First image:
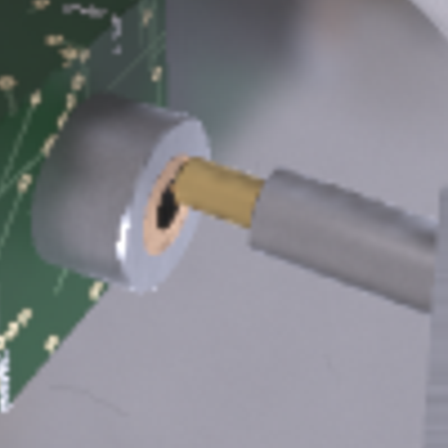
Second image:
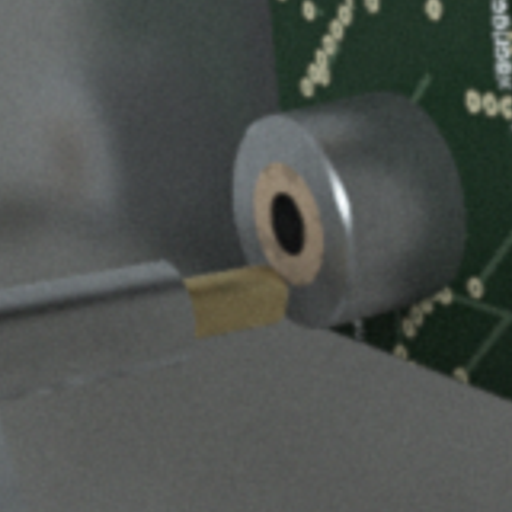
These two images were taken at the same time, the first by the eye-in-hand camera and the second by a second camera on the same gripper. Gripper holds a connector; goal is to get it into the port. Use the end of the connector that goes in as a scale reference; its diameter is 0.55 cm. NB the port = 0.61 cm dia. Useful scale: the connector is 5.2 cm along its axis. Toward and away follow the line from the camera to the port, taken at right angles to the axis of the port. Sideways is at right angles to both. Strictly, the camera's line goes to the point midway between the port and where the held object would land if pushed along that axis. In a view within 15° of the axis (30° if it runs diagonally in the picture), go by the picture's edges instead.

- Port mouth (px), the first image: (169, 204)
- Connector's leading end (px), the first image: (181, 177)
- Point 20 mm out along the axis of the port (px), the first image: (325, 252)
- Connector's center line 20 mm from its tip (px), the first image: (342, 235)
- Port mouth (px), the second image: (287, 224)
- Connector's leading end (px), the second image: (277, 292)
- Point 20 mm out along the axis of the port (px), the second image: (91, 273)
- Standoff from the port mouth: 2.7 mm
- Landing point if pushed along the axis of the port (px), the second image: (302, 286)
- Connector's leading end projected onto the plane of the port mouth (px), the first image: (161, 171)

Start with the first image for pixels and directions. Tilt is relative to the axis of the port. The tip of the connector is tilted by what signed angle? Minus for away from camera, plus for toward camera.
+3°

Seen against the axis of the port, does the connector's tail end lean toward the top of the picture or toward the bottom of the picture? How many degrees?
Down, 3°

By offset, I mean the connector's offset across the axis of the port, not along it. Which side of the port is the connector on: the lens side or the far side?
the lens side

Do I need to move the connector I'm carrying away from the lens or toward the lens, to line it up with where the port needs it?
I need to move it away from the lens.
